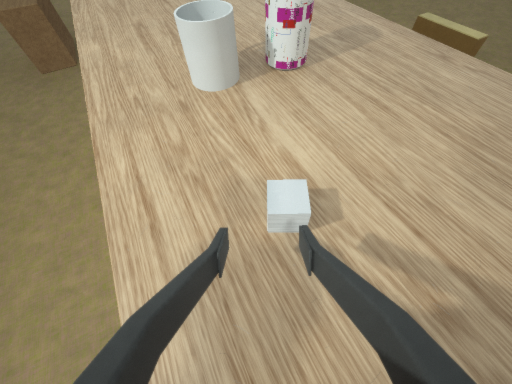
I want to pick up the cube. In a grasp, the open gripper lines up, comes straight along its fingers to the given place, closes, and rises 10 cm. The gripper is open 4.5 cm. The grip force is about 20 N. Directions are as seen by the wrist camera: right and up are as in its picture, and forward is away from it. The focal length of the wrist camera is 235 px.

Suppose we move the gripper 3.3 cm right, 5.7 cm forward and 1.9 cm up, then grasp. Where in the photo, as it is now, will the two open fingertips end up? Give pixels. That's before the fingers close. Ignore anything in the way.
[273, 203] and [324, 201]

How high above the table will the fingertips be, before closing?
1.9 cm

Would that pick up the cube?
No.
